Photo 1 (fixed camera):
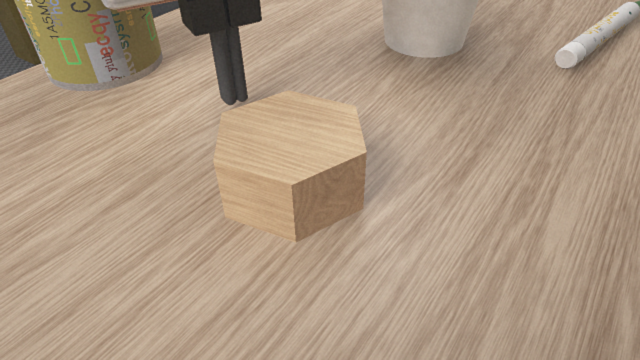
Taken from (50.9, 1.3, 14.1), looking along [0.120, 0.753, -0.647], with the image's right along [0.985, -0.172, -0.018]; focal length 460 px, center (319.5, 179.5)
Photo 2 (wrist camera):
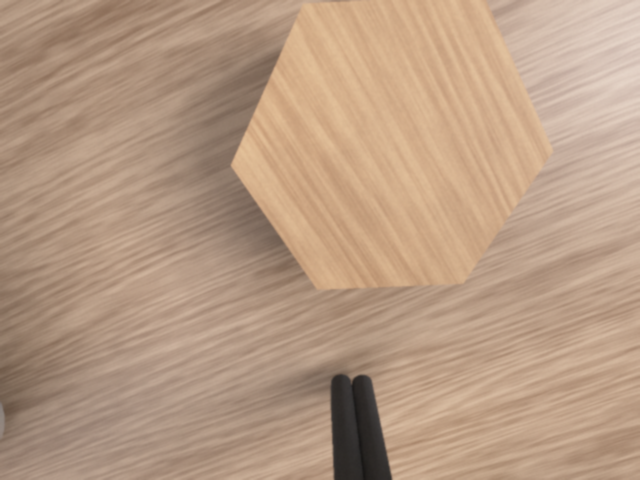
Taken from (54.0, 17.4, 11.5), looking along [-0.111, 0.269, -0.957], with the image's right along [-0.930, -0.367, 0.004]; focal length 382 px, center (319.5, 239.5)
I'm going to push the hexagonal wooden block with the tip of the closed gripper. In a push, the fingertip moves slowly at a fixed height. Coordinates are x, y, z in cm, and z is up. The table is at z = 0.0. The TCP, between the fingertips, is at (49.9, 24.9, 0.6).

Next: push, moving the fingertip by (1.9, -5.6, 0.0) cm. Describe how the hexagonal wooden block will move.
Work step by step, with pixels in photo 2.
The push goes from (350, 388) to (366, 217).
In photo 2, it goes mostly up.
The center of mass is at (380, 152). Projected to the push's height, it's at (375, 150).
The push's line passes through the center of mass.
Pushing up, through the center of mass, slides it with almost no turn.
Answer: It slides along with almost no turn.
